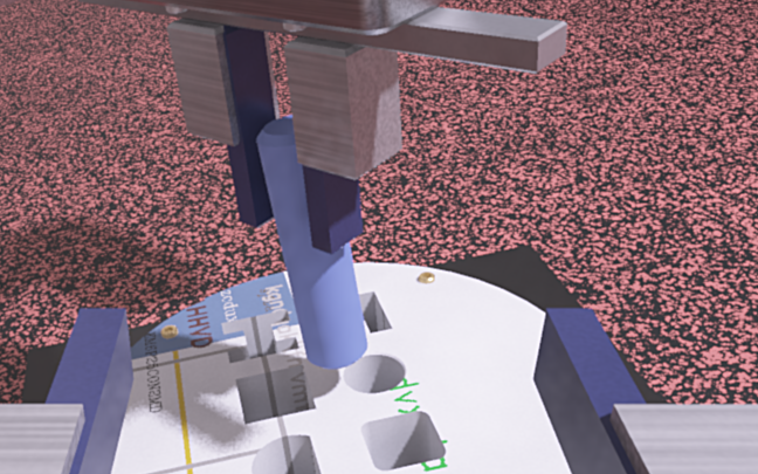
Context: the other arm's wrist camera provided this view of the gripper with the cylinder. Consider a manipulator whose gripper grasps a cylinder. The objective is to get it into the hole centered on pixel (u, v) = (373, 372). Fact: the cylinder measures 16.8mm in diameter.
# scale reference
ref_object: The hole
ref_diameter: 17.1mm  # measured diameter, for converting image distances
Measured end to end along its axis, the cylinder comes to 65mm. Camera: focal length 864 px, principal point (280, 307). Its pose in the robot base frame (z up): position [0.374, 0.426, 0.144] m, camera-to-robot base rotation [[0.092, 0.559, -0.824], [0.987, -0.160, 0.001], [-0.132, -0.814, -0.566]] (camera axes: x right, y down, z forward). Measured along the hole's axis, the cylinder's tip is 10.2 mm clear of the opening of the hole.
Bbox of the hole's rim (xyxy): [342, 353, 404, 392]
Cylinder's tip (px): (338, 355)

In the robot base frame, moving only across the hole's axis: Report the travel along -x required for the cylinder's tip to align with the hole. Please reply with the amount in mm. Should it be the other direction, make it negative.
2.9

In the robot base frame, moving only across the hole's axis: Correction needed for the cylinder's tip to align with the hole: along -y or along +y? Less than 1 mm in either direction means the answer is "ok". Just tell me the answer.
+y
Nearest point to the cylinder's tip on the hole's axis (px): (370, 342)

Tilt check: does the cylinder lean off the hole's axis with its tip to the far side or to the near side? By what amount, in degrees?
4° to the near side

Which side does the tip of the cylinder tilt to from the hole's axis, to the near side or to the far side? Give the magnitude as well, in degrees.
4° to the near side
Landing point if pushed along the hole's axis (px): (341, 384)
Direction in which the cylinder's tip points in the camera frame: [0.20, 0.84, 0.51]

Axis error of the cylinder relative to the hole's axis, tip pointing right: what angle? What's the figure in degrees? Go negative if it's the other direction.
4

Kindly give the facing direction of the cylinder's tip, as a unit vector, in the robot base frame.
[0.07, 0.06, -1.00]

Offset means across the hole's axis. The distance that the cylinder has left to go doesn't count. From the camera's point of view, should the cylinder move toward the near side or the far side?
Toward the far side.

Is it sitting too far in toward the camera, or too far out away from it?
Too far in toward the camera

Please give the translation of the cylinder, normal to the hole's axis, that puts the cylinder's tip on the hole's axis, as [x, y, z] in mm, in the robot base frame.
[-2.9, 9.4, 0.0]

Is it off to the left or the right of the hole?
left

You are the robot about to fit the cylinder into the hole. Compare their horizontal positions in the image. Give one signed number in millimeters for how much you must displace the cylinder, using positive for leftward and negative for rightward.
-9.1 mm
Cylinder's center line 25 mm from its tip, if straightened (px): (328, 276)

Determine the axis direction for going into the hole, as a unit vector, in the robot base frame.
[0.00, 0.00, -1.00]
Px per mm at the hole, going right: 3.6
